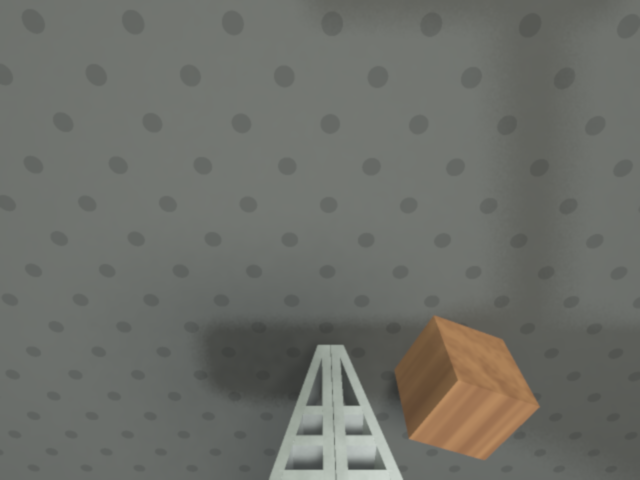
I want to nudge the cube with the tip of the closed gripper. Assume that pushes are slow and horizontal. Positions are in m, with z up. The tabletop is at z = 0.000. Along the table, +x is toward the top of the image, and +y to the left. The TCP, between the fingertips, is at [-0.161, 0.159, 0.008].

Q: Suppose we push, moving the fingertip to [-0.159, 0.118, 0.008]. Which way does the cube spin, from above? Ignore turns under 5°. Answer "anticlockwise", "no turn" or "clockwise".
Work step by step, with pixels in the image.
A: The push goes from [330, 357] to [455, 353].
In the image, it goes mostly right.
The center of mass is at [458, 386]. Projected to the push's height, it's at [453, 372].
The push's line passes above the center of mass.
Pushing right, above the center of mass, turns it clockwise.
Answer: clockwise

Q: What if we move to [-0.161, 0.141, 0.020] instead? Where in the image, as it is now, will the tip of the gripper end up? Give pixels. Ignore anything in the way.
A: [389, 385]

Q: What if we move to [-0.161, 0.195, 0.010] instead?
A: [223, 361]

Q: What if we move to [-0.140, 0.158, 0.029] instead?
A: [337, 359]

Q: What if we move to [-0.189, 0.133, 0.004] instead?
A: [396, 404]
